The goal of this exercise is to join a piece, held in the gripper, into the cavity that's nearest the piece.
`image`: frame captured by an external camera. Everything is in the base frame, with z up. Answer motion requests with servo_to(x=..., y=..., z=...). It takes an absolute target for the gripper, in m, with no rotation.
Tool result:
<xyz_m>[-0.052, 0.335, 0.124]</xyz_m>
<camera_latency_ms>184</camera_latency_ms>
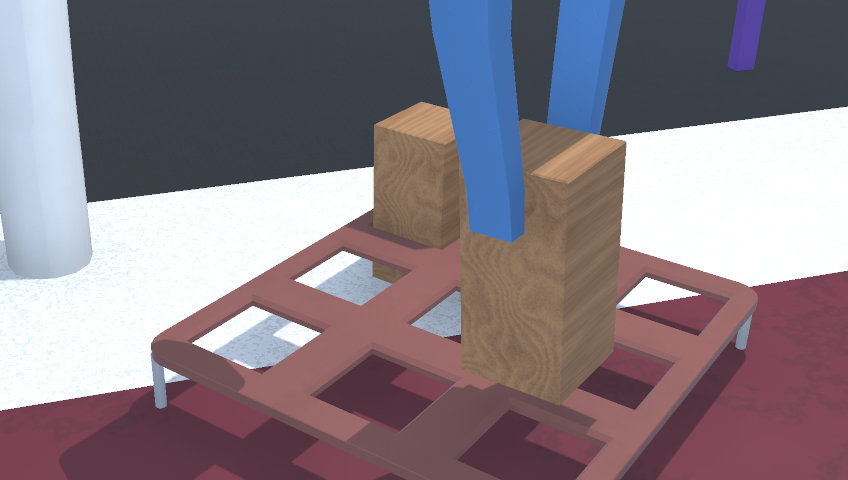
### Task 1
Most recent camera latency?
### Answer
184 ms
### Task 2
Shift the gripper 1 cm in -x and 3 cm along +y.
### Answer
servo_to(x=-0.062, y=0.365, z=0.124)
